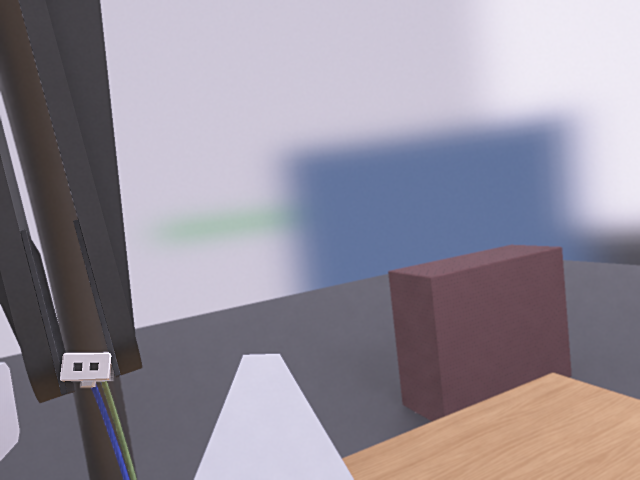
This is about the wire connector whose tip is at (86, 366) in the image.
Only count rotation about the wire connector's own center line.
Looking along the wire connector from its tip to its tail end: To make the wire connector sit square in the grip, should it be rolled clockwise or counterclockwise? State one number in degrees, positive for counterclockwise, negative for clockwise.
18.8
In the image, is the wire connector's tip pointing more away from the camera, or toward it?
Toward
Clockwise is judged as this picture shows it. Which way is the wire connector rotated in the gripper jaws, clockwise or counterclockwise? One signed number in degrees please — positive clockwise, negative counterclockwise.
18.8
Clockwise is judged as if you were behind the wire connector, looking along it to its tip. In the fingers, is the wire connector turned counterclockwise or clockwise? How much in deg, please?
18.8 degrees counterclockwise
